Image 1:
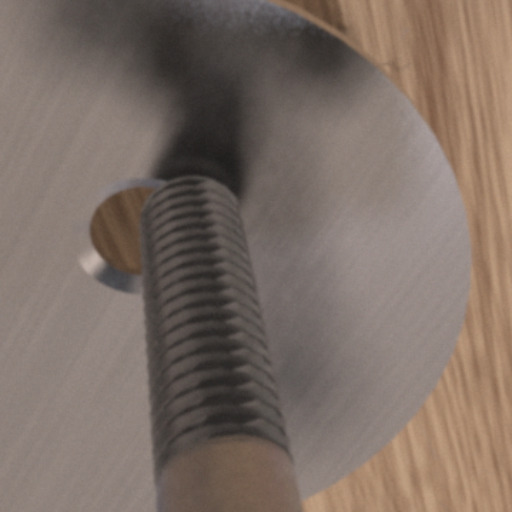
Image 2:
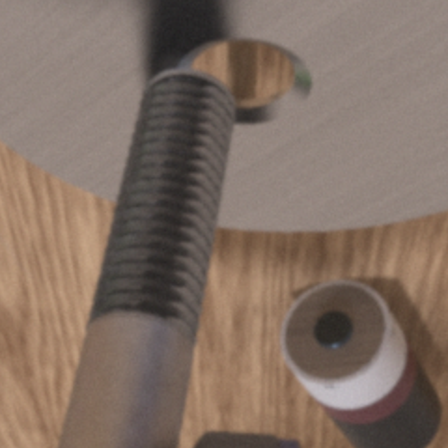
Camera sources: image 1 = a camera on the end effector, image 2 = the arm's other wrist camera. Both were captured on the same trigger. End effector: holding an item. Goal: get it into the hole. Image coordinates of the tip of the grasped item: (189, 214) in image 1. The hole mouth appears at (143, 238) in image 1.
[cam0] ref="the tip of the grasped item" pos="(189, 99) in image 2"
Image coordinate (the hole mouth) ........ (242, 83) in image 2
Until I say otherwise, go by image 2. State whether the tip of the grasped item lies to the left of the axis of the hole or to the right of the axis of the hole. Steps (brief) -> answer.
Tip at (189, 99), hole at (242, 83)
Gap along the axis ≈ 0.9 mm
Pushed straight in, it lands at (190, 94)
Its miss has a component of 51.4 px left
Scale that way ≈ 8.07 px/mm
Offset = 51.4 / 8.07 = 6.4 mm
=> Left

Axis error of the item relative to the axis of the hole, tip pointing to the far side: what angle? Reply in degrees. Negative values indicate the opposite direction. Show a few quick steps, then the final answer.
If it were straight, the item would be seen about 52° from end-on
It's seen about 47° from end-on
Its tail end leans 52 - 47 = 5° to the near side, so its tip points to the far side
=> 5

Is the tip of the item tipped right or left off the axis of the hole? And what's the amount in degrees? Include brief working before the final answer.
Tip at (189, 99)
30 mm back along its center line: (148, 299)
If it were straight, that would be at (175, 315)
The difference has a component of 26.3 px left
At about 9.17 px/mm, that's 26.3 / 9.17 = 2.9 mm
Its tail end leans asin(2.9 / 30) = 6° that way, so its tip points right
=> Right, 6°

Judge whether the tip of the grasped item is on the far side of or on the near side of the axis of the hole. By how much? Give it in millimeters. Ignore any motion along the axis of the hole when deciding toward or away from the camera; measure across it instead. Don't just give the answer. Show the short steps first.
Image 2: tip at (189, 99), hole at (242, 83)
Image 1: tip at (189, 214), hole at (143, 238)
Let g be the gap along the axis, d the offset away from image 2's camera, and s the offset to the right in image 2
s ≈ -6.4 mm
In image 2 it looks 2.3 mm out along the axis: 0.78 g + 0.62 d + 0.02 s = 2.3
In image 1 it looks -3.3 mm out along the axis: 0.59 g - 0.76 d + 0.29 s = -3.3
Solving: g = 1.0 mm, d = 2.7 mm
=> Far side, 2.7 mm
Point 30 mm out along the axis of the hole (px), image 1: (116, 437)
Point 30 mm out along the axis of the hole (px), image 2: (234, 300)
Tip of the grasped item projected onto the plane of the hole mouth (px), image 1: (190, 210)

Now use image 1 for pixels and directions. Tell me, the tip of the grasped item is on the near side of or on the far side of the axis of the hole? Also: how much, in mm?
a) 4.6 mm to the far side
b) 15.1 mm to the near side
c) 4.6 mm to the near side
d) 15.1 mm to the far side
c

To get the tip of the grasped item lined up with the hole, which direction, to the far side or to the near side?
Far side

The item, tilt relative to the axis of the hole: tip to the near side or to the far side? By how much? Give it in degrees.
Near side, 4°
